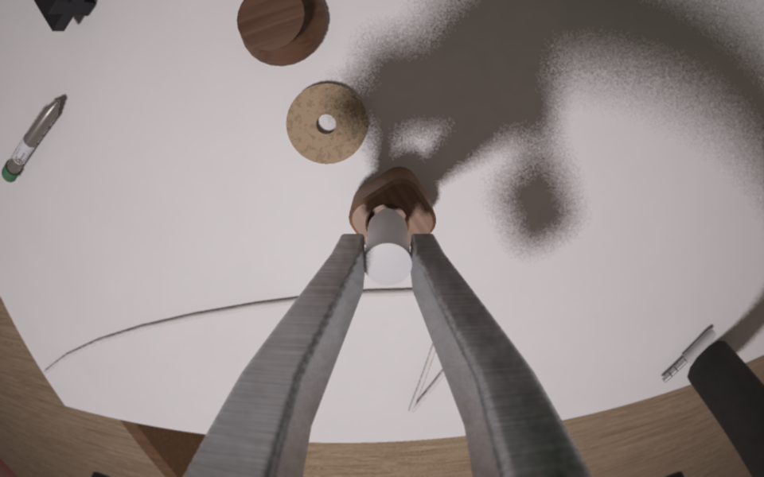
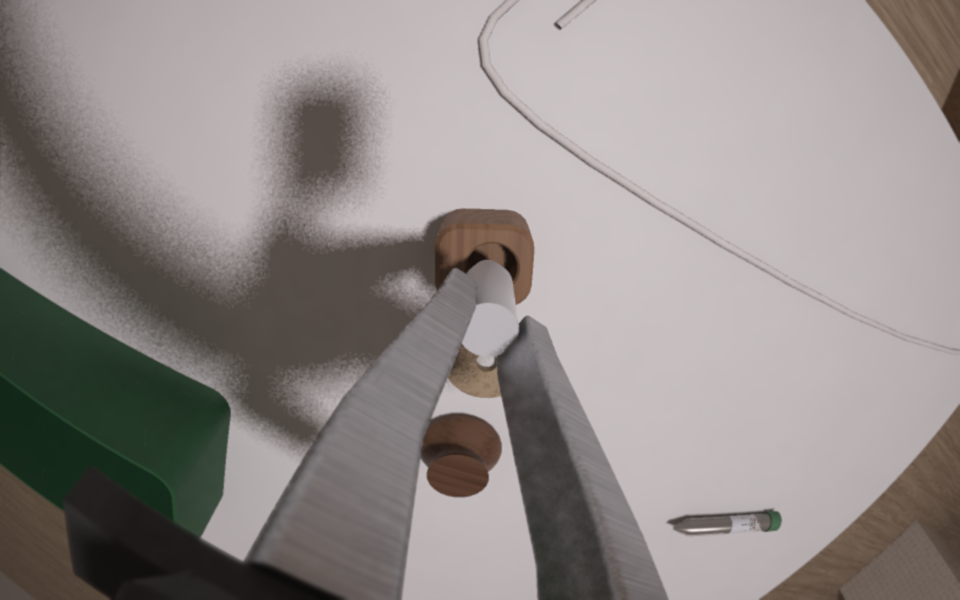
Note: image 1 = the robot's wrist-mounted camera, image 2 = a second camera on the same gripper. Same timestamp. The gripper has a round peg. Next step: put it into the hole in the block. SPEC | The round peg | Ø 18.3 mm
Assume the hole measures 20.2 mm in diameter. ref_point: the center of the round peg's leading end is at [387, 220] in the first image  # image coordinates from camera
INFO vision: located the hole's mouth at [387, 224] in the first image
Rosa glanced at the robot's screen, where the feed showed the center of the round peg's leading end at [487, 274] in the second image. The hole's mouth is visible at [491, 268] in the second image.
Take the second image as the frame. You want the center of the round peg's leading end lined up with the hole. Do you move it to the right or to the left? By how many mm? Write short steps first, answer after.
Tip at [487, 274], hole at [491, 268]
Gap along the axis ≈ 1.6 mm
Pushed straight in, it lands at [487, 273]
Its miss has a component of 4.3 px to the left
Scale that way ≈ 2.56 px/mm
Offset = 4.3 / 2.56 = 1.7 mm
Answer: Right, 1.7 mm
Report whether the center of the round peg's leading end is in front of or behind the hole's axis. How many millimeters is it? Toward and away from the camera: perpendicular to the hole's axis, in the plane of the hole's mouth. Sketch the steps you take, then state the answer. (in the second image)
The second image: tip at [487, 274], hole at [491, 268]
The first image: tip at [387, 220], hole at [387, 224]
Let g be the gap along the axis, d the offset away from the second image's camera, and s the offset to the right in the second image
s ≈ -1.7 mm
In the second image it looks 2.4 mm out along the axis: 0.35 g + 0.94 d + 0.01 s = 2.4
In the first image it looks -1.8 mm out along the axis: 0.38 g - 0.74 d + 0.55 s = -1.8
Solving: g = 1.6 mm, d = 2.0 mm
Answer: Behind, 2.0 mm
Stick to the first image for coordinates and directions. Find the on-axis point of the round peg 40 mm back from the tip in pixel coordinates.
[387, 258]
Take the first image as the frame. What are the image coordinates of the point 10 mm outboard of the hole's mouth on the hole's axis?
[387, 232]
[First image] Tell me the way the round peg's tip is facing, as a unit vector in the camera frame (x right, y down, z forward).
[0.01, -0.42, 0.91]
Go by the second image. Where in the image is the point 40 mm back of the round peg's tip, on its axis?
[488, 321]
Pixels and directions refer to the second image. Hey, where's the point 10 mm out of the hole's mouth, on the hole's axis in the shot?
[492, 278]
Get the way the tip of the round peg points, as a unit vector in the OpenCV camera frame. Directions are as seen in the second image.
[0.01, -0.42, 0.91]
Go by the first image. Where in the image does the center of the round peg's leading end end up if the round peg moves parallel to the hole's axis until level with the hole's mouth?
[387, 219]
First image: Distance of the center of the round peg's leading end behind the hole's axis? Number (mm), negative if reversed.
-2.6
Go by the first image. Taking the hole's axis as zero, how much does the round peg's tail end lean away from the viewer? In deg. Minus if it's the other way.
0
